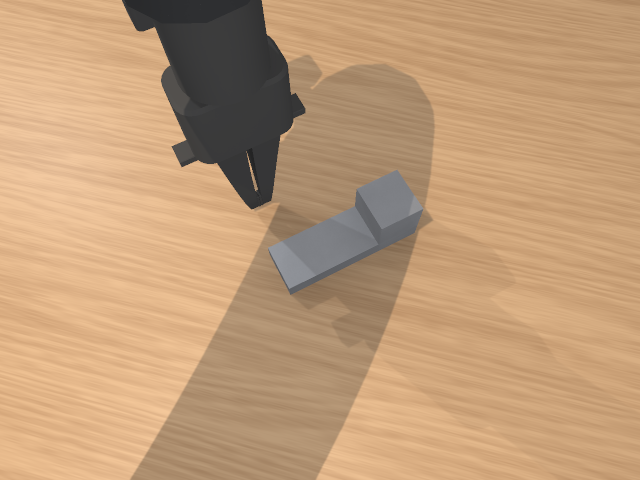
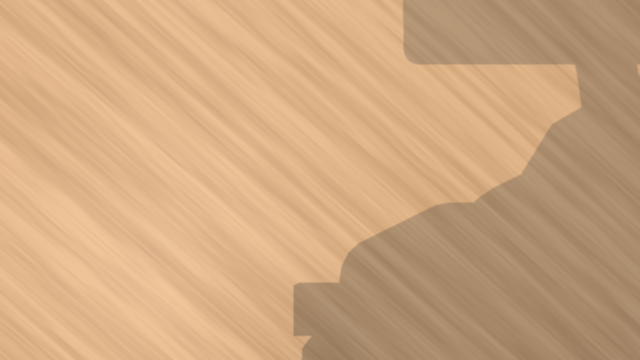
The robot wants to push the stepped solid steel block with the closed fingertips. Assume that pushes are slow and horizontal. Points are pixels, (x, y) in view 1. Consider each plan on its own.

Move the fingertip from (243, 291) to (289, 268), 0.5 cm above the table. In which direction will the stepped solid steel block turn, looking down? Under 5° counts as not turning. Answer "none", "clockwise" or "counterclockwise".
none

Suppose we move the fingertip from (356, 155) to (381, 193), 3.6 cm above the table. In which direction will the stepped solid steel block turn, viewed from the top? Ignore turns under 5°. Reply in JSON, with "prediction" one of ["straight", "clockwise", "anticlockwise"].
{"prediction": "clockwise"}

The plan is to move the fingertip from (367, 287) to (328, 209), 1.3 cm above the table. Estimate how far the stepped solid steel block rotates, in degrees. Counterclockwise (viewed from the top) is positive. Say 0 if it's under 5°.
-41
